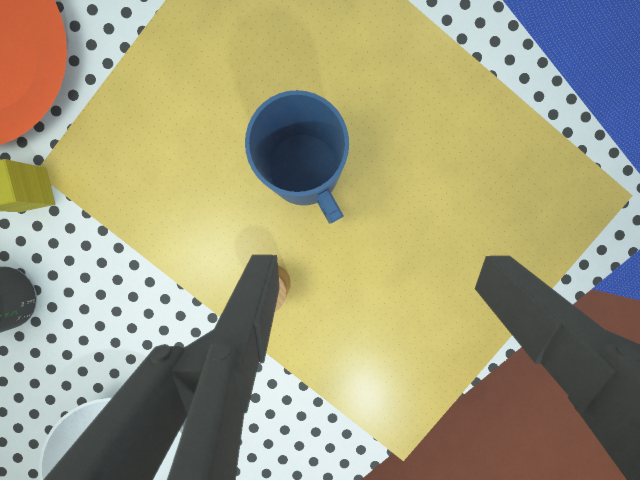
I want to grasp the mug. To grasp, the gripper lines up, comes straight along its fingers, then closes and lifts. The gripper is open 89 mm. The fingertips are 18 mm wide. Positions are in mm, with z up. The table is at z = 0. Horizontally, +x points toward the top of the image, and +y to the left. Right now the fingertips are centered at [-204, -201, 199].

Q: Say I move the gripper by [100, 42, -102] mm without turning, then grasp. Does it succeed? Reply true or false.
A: true
